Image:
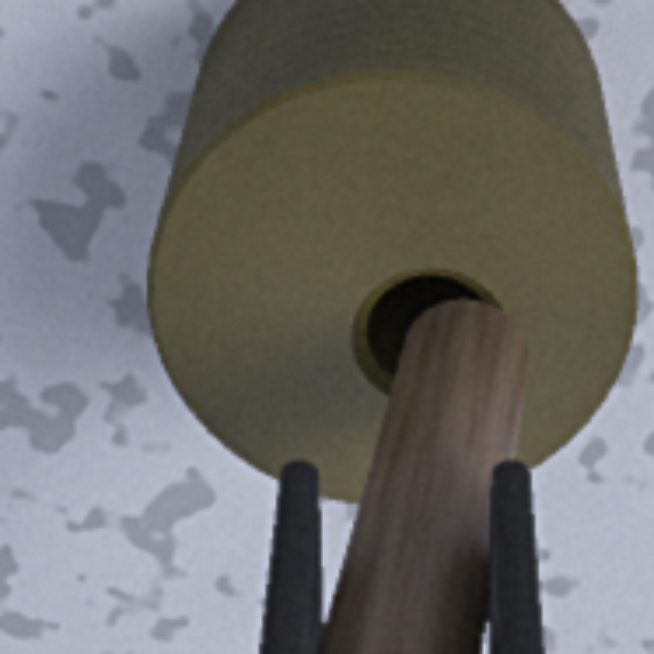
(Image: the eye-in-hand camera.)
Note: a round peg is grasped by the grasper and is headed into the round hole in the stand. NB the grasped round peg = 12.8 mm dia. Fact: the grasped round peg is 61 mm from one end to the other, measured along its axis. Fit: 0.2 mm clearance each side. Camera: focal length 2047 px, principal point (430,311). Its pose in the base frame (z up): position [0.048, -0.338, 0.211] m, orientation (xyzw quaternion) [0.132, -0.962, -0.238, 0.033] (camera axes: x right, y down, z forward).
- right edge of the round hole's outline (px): (494,337)
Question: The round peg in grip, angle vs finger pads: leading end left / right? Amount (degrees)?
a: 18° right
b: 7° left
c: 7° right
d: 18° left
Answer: c
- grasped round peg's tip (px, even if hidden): (468,350)
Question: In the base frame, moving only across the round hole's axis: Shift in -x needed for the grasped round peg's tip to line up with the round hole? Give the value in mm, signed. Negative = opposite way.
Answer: -4.0
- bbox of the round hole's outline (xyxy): [365, 281, 494, 394]
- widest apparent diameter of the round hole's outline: 129 px
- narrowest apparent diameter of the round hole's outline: 113 px
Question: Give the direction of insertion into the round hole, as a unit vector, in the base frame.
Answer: [0.00, 0.00, -1.00]
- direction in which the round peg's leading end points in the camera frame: [0.12, -0.45, 0.88]
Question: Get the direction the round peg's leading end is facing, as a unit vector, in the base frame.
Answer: [-0.12, -0.02, -0.99]
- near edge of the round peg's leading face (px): (467,305)
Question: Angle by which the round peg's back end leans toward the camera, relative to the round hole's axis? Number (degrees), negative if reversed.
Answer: 1
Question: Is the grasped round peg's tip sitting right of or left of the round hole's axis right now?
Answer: right
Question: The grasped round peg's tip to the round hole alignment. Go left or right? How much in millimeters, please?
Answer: 3.9 mm left
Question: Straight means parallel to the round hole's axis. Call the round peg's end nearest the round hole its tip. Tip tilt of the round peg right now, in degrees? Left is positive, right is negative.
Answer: -7°
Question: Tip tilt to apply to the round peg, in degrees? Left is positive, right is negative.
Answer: +7°
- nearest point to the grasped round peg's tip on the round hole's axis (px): (430,342)
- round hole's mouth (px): (430,338)
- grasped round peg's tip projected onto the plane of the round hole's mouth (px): (468,346)
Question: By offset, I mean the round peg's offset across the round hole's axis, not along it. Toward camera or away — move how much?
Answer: 1.0 mm toward the camera.
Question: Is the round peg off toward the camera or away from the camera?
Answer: away from the camera
